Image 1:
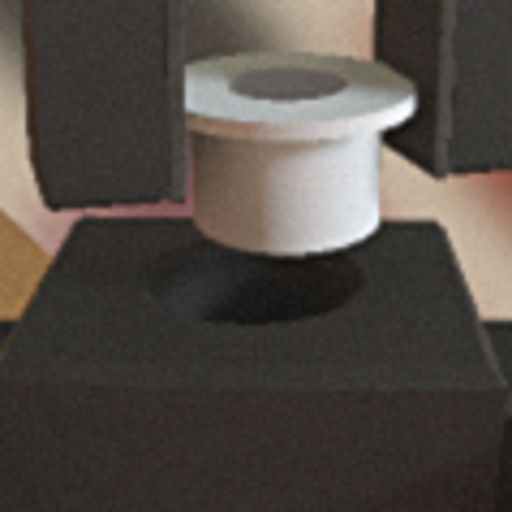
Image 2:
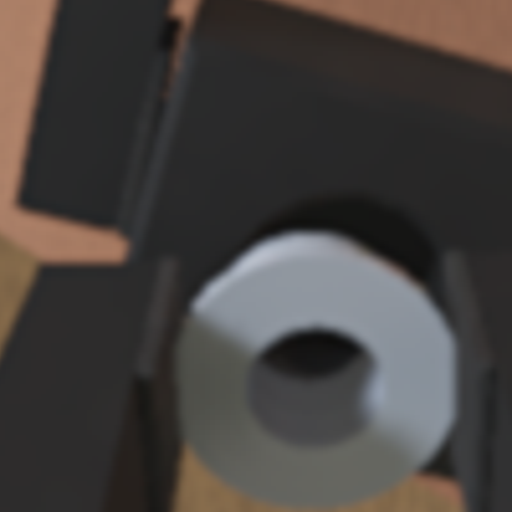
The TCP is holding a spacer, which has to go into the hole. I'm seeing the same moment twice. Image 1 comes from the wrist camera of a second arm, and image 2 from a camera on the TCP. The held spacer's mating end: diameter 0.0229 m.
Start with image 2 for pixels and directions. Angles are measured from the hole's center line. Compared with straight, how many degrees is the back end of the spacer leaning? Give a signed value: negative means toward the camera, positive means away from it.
-3°
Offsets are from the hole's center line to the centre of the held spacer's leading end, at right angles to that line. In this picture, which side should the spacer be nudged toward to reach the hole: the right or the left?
It should be nudged toward the right.
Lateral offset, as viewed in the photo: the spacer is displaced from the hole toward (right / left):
Left
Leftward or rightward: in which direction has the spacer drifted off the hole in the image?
Leftward
